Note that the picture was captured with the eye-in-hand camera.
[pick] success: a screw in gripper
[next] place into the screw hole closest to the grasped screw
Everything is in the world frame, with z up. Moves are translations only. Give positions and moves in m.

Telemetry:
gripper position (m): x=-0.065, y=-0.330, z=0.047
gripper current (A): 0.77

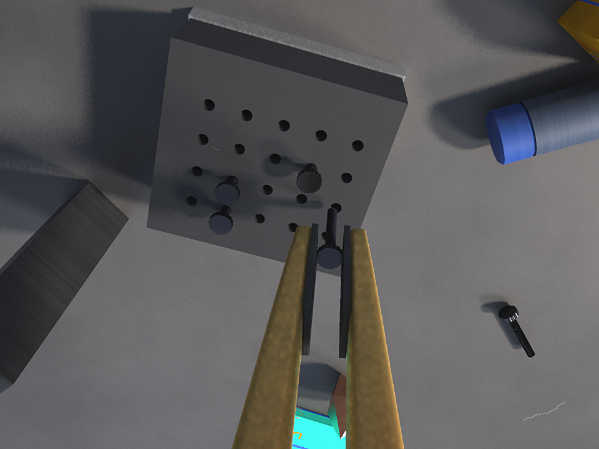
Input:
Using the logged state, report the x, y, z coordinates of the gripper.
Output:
x=-0.065, y=-0.330, z=0.047
